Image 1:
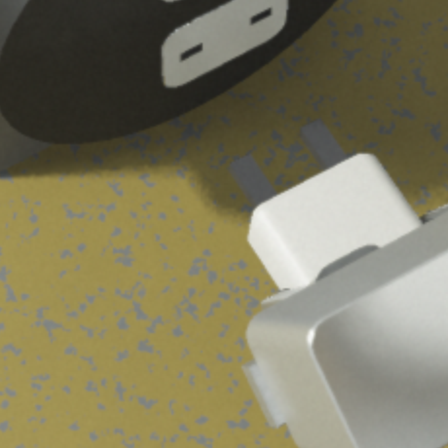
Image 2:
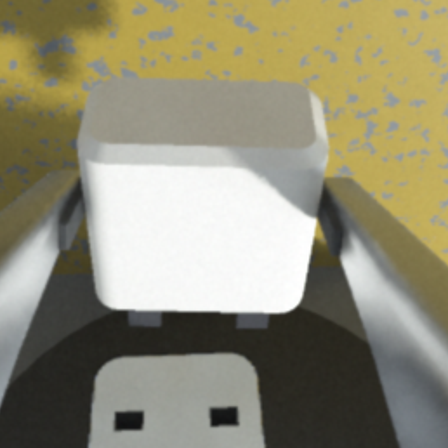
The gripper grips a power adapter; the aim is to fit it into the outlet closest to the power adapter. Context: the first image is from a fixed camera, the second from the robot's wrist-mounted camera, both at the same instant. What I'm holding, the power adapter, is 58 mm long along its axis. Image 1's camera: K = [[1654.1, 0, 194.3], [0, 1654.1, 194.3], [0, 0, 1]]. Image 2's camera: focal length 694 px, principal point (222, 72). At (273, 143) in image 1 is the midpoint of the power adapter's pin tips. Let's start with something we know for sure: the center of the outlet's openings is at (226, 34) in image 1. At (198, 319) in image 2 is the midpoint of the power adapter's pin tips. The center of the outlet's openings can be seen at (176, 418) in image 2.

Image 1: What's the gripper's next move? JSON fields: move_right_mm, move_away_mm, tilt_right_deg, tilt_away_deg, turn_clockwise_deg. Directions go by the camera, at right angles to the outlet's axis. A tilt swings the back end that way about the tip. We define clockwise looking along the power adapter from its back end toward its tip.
{"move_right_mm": 6.0, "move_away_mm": -3.6, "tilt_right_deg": 0, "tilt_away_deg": 0, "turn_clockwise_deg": -3}
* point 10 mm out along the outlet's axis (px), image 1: (245, 61)
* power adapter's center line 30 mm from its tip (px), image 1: (334, 232)
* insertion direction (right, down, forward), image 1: [-0.51, -0.78, 0.36]
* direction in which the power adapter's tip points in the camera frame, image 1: [-0.51, -0.78, 0.36]
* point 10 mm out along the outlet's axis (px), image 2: (176, 397)
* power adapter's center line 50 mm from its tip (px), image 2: (203, 149)
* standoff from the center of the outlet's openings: 32.6 mm
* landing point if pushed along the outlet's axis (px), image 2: (196, 395)
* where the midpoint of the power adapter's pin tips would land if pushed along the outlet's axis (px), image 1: (211, 51)
